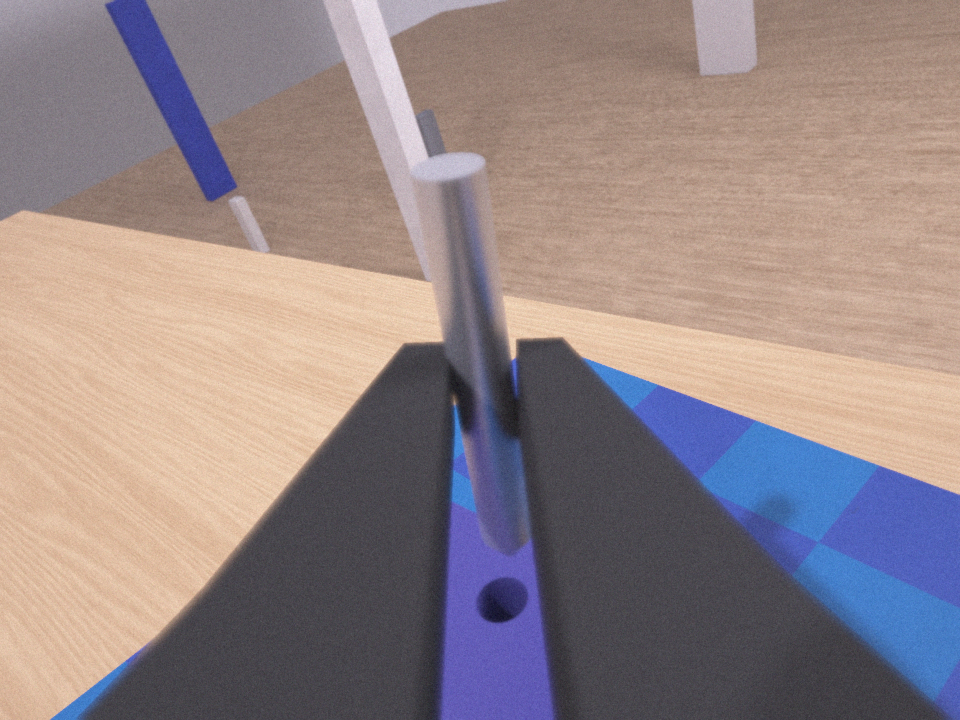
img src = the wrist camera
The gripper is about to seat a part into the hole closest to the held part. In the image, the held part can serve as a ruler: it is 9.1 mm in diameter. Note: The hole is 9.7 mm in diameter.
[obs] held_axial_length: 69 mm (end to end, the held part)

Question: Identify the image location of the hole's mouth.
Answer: [501, 599]
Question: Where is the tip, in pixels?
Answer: [510, 551]
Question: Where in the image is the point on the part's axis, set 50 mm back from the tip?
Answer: [470, 304]
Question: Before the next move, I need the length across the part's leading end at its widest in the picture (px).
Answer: 13 px
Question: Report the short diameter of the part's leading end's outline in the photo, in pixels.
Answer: 10 px
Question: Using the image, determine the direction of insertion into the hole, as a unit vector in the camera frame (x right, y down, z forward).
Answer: [0.27, 0.79, 0.54]
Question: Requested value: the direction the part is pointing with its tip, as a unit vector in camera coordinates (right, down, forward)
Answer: [0.13, 0.82, 0.56]
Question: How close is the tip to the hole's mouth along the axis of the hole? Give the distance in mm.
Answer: 10 mm
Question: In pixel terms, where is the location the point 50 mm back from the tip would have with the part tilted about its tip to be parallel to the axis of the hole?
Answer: [418, 313]
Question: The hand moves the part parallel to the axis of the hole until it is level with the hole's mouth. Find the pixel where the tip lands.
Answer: [524, 587]
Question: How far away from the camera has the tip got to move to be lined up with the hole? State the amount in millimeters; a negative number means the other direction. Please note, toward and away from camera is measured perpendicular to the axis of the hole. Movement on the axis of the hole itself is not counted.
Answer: 0
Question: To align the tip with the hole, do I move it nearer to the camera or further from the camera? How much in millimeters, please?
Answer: 0 mm
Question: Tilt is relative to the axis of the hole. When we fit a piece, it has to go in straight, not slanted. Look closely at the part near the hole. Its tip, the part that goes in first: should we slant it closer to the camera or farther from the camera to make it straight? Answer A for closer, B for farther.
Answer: A
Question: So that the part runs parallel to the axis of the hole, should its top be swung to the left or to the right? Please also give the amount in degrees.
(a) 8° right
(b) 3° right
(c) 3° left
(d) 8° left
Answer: d
